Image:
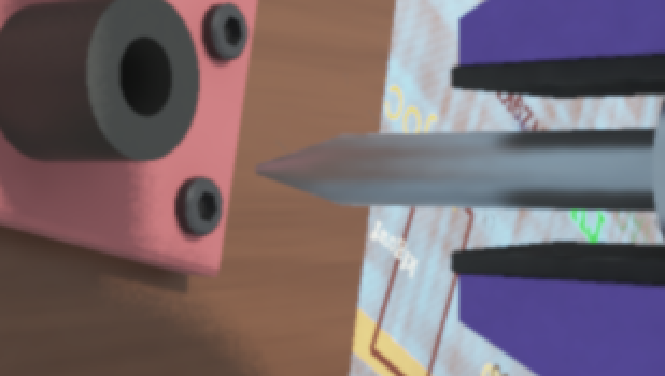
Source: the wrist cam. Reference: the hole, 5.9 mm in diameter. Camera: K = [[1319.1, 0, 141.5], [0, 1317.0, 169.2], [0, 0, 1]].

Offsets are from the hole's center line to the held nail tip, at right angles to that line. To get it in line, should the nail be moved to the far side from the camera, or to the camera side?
To the far side from the camera, 4 mm.

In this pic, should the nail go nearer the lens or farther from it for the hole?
Farther

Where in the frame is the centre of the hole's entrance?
x=146, y=76

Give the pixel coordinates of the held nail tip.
x=258, y=169

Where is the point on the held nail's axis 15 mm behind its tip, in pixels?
x=471, y=169

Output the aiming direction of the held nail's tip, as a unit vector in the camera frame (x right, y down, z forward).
[-0.75, 0.00, 0.66]

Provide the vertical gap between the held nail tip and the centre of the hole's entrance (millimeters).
13

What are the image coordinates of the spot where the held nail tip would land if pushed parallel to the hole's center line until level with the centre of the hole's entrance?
x=107, y=169

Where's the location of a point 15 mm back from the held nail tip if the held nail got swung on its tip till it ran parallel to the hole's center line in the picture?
x=470, y=170
